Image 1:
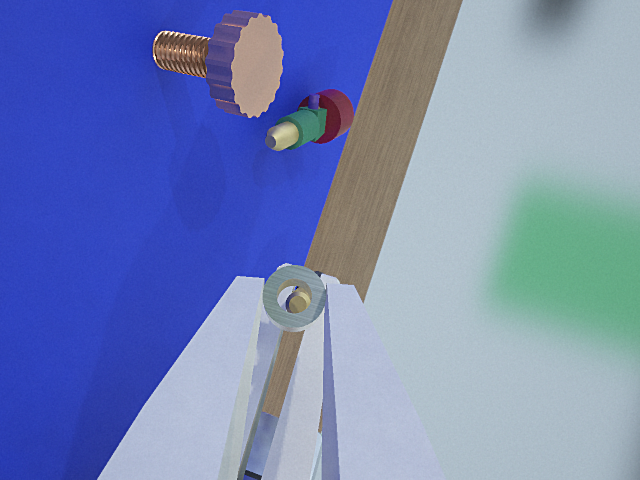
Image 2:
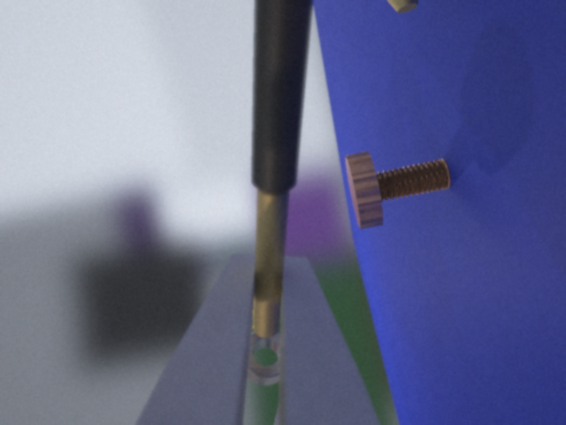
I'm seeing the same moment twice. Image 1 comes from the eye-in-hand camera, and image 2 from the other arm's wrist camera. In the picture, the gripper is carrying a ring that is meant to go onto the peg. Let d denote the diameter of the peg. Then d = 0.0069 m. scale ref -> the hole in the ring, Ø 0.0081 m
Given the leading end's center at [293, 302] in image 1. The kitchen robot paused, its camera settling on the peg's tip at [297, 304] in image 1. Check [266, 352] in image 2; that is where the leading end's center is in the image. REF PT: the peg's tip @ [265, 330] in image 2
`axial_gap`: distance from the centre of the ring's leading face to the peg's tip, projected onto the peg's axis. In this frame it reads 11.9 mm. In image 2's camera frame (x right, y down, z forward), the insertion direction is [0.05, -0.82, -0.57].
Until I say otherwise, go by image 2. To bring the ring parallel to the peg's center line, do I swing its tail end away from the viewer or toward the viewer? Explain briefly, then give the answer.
Leading end at [266, 352]
10 mm back along its center line: [264, 363]
If it were straight, that would be at [265, 372]
The difference has a component of 8.7 px away from the viewer
At about 2.87 px/mm, that's 8.7 / 2.87 = 3.0 mm
Its tail end leans asin(3.0 / 10) = 17° that way, so its leading end points toward the viewer
=> toward
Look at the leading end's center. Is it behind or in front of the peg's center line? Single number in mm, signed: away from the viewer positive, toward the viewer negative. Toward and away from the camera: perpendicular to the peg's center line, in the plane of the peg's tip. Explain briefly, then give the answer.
Leading end at [266, 352], peg at [265, 330]
Gap along the axis ≈ 11.9 mm
Pushed straight on, it lands at [267, 324]
Its miss has a component of 5.5 px away from the viewer
Scale that way ≈ 2.94 px/mm
Offset = 5.5 / 2.94 = 1.9 mm
=> 1.9
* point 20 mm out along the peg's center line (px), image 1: [290, 314]
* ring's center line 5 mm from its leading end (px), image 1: [294, 297]
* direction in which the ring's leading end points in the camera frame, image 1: [-0.05, 0.32, 0.95]
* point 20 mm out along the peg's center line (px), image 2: [263, 374]
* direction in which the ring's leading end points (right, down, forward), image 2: [0.06, -0.61, -0.79]
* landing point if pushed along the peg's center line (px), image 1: [298, 297]
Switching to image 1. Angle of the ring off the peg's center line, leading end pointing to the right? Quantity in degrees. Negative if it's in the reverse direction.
-6
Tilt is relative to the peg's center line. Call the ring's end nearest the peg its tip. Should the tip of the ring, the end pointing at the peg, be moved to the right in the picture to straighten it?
Yes
